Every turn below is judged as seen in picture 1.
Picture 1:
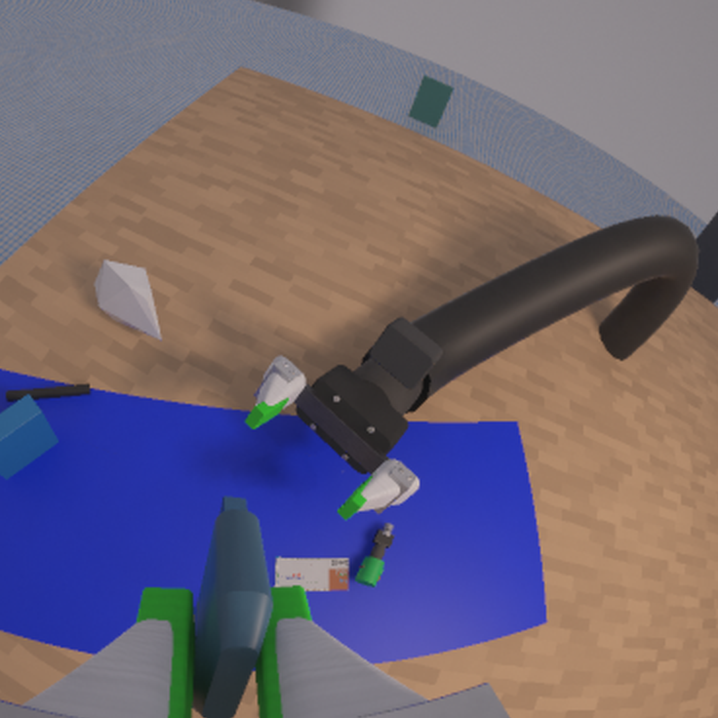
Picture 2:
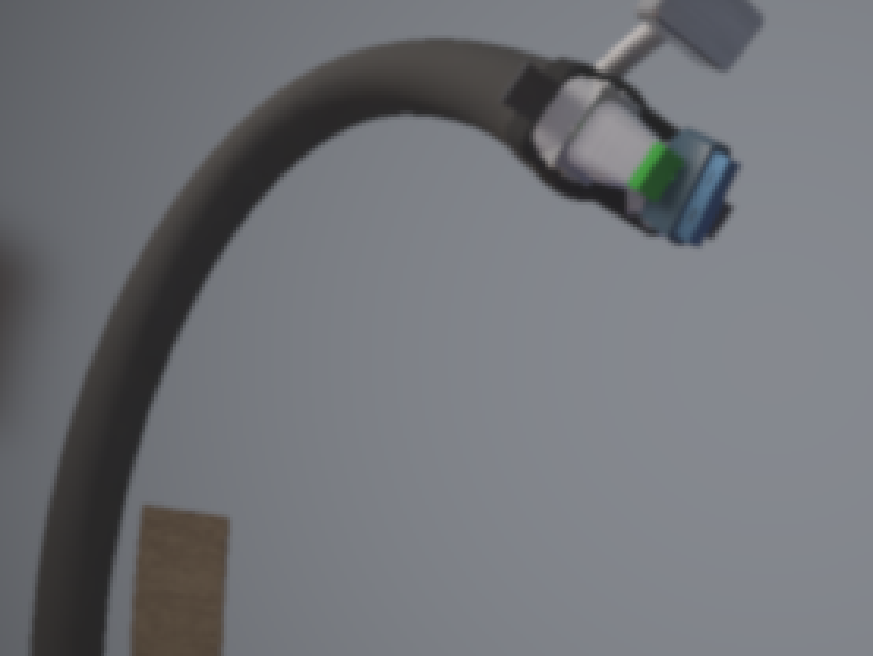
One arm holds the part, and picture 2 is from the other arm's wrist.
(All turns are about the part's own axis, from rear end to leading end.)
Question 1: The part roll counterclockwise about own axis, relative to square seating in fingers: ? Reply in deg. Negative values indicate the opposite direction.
-10
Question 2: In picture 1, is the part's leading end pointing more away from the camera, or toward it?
away
